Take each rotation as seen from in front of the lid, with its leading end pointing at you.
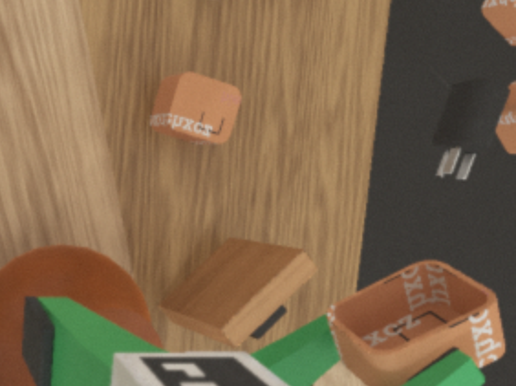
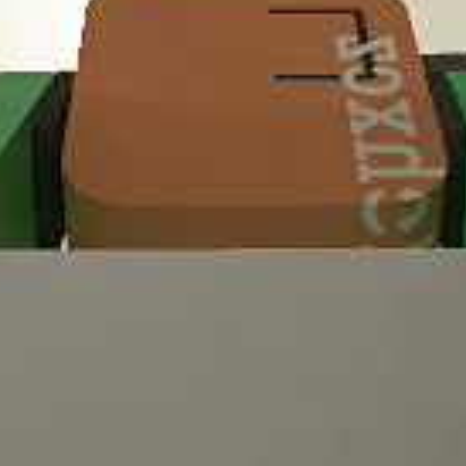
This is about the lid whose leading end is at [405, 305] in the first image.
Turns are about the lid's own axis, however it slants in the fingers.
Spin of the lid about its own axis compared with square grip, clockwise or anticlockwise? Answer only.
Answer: clockwise
